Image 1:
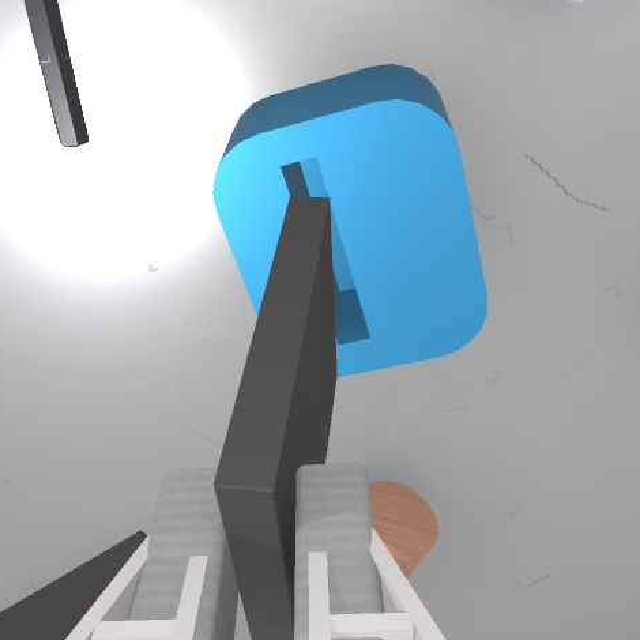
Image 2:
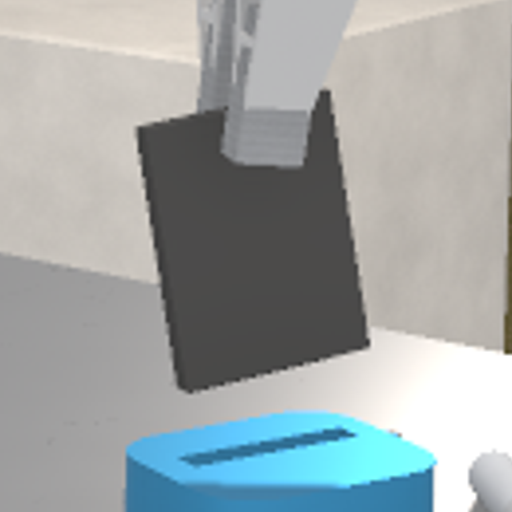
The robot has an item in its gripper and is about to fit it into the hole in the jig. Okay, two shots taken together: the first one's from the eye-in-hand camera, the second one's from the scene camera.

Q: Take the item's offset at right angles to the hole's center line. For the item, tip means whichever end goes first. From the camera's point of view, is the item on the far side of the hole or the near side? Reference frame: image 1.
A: The near side

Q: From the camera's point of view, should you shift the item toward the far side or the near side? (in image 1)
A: The far side

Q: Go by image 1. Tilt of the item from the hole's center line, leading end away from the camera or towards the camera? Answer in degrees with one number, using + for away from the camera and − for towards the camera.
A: -10

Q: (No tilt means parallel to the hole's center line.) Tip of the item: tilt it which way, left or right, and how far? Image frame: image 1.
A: 4° to the left

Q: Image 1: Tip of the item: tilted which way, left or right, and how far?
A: 4° to the right

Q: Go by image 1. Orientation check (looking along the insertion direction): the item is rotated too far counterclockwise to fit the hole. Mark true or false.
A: False

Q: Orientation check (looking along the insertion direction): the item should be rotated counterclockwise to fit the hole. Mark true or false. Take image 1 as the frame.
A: True
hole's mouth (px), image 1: x=328, y=258
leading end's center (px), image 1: x=316, y=294
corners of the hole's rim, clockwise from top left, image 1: x=280, y=166, x=316, y=156, x=370, y=338, x=338, y=345
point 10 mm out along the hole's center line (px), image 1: x=327, y=285
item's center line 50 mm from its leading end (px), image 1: x=264, y=571
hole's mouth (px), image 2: x=269, y=446
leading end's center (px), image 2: x=274, y=368
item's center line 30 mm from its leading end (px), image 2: x=250, y=217
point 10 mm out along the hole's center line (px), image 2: x=270, y=396
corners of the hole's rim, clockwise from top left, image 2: x=176, y=457, x=339, y=427, x=359, y=436, x=195, y=466
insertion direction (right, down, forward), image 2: [-0.02, 0.99, 0.10]
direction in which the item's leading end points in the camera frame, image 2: [0.16, 0.98, 0.07]
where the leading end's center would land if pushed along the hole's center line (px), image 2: x=272, y=443
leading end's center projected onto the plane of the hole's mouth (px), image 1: x=319, y=251

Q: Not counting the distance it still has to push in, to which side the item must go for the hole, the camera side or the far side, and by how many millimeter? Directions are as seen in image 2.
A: To the camera side, 2 mm.
